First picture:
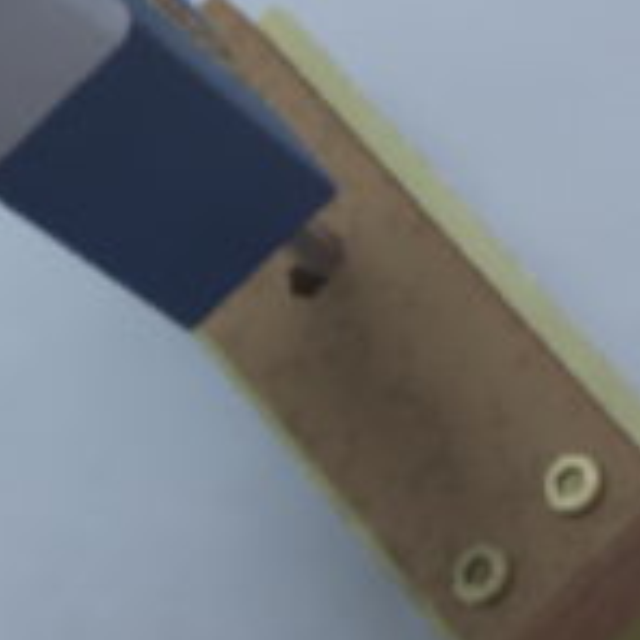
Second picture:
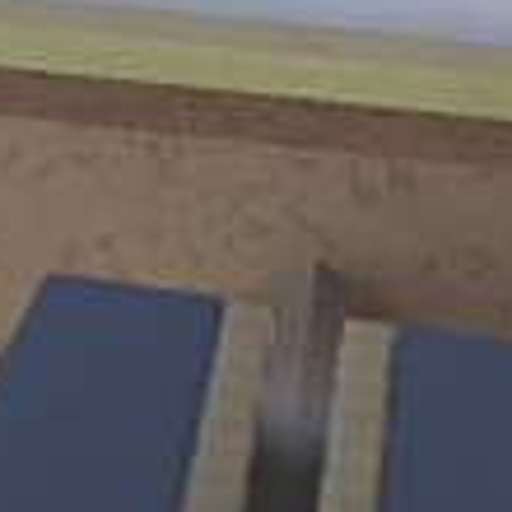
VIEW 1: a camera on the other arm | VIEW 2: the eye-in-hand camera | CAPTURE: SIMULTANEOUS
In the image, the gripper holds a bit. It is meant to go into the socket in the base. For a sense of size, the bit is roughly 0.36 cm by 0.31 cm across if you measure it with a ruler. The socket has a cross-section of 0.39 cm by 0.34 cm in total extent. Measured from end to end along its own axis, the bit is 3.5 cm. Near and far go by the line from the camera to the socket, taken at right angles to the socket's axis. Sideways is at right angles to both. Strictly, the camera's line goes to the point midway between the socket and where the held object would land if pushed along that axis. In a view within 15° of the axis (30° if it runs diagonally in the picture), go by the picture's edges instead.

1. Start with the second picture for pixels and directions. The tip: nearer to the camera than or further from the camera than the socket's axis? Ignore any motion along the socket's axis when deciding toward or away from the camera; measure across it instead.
nearer
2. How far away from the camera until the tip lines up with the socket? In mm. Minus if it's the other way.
2.0
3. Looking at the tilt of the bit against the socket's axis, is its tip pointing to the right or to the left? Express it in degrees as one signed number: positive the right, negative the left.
0
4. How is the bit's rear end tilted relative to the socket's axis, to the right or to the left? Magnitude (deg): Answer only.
0°
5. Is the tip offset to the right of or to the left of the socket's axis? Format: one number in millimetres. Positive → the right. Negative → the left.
0.0
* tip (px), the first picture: (327, 257)
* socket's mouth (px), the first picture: (309, 276)
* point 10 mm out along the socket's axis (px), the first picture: (239, 220)
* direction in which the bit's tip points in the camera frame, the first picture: [0.43, 0.27, 0.86]
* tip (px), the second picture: (313, 290)
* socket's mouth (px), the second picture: (308, 325)
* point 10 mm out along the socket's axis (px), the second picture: (297, 399)
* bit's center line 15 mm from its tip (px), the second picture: (297, 401)
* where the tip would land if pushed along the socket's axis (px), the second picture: (313, 289)
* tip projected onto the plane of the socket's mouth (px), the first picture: (328, 258)
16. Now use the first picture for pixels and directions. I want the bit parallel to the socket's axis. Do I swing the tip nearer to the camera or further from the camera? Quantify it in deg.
0°
